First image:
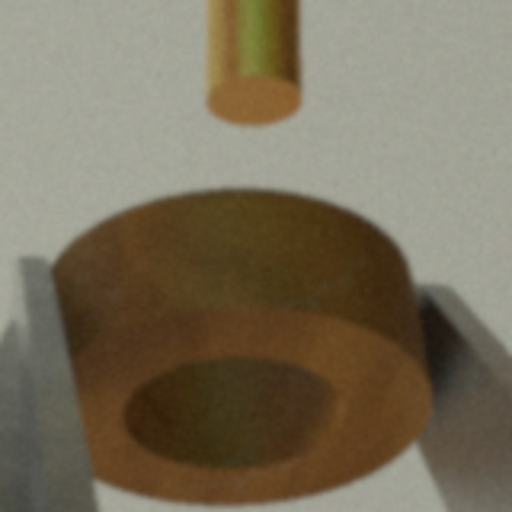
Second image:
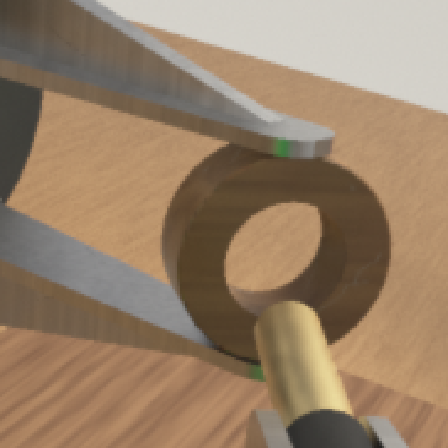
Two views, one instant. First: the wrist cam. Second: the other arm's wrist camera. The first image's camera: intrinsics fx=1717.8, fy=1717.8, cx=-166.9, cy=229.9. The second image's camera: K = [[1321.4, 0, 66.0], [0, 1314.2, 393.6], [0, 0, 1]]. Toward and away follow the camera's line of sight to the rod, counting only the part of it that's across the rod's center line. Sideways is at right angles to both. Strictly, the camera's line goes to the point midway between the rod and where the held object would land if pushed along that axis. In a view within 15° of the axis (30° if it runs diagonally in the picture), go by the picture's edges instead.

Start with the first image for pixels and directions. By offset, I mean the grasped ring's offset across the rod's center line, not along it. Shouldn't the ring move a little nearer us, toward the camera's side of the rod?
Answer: Yes
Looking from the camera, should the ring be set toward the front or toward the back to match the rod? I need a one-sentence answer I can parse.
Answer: It should be set toward the front.
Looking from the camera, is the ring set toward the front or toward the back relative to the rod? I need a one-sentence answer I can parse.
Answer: It is set toward the back.
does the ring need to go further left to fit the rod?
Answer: no
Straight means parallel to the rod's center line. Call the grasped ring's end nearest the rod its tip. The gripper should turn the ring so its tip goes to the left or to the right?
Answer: So the tip goes to the right.
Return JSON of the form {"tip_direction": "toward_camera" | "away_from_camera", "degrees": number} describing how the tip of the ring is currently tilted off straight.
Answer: {"tip_direction": "away_from_camera", "degrees": 8}
